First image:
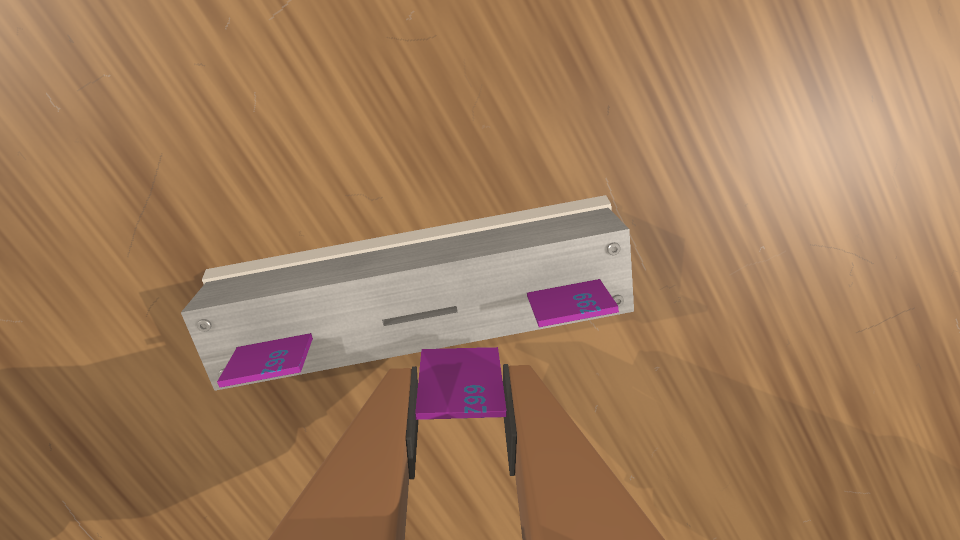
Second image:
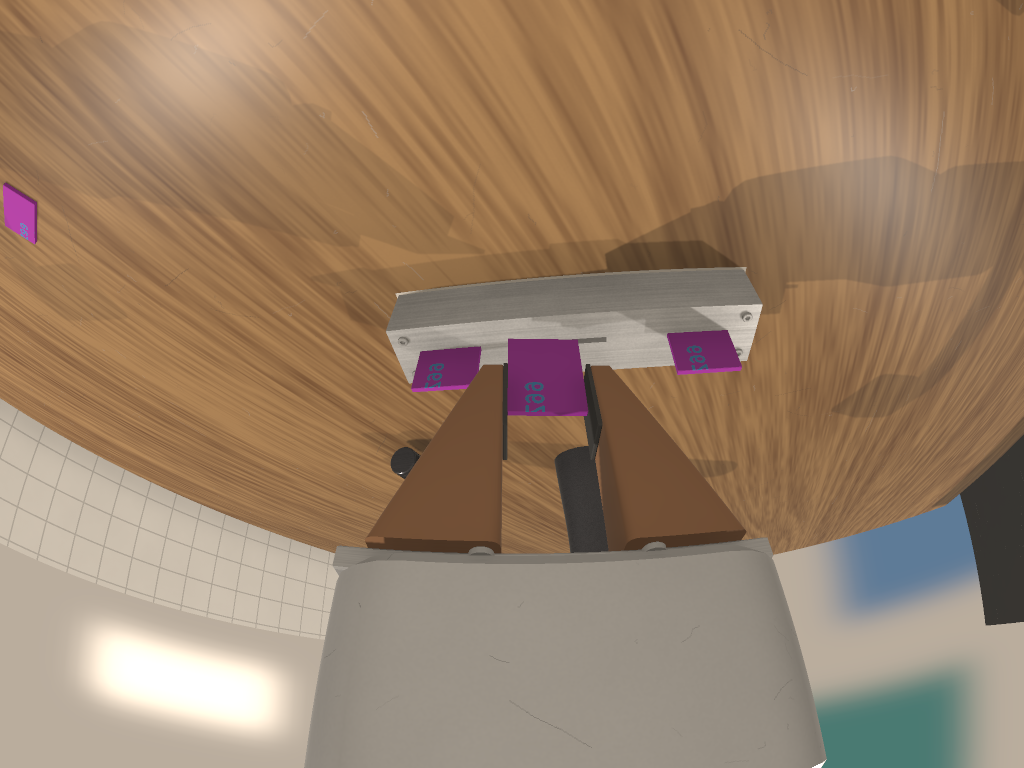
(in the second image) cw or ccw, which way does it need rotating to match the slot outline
ccw
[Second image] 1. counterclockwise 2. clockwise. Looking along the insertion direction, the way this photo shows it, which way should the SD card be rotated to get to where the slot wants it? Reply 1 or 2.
1
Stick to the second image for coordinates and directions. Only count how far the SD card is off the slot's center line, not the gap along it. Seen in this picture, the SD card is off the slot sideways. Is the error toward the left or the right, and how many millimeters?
Toward the left, 11.2 mm
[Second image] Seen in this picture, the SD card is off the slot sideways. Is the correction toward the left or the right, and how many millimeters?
Toward the right, 11.2 mm
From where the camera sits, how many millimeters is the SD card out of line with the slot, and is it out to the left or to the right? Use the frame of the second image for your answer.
11.2 mm, to the left
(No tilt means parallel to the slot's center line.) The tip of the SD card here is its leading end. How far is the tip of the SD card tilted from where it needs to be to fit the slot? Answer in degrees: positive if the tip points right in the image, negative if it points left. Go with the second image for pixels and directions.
-2.7°
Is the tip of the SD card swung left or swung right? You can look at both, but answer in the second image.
It's swung left.
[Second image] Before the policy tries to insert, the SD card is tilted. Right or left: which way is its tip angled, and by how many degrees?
Left, 2.7 degrees
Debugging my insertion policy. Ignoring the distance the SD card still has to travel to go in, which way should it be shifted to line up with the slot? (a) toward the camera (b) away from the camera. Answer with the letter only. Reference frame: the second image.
b
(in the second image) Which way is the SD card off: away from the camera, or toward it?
toward
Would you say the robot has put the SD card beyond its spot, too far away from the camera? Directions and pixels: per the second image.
No
